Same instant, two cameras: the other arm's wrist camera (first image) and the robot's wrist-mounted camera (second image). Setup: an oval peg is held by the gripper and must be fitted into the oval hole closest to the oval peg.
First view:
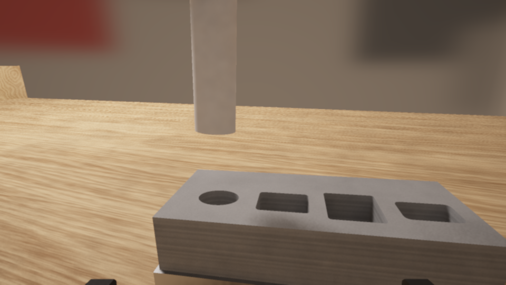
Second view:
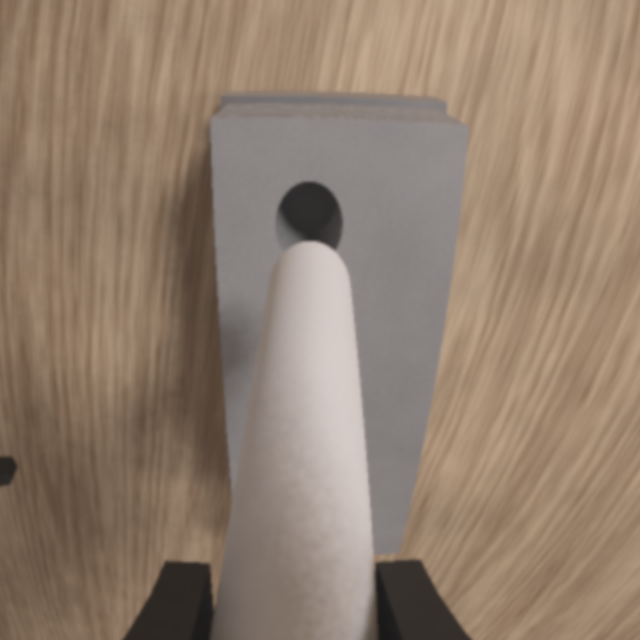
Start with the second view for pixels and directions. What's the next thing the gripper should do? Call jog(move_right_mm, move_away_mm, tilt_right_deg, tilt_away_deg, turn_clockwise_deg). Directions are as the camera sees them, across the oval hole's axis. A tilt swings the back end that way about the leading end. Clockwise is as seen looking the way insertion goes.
jog(0.1, -0.2, 1, -3, 0)
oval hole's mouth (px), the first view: x=218, y=197
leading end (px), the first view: x=215, y=130
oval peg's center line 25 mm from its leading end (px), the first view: x=214, y=83
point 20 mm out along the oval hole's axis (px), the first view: x=216, y=165
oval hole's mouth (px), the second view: x=309, y=225
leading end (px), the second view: x=309, y=294
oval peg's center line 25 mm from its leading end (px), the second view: x=306, y=371
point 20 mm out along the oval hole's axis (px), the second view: x=309, y=254
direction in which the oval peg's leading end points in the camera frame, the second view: [0.06, -0.49, 0.87]
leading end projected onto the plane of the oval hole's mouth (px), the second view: x=308, y=226
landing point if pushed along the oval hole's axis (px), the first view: x=219, y=197

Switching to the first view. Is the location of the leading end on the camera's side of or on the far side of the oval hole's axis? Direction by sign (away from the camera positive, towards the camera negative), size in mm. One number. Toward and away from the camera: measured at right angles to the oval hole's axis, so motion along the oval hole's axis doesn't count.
-0.1
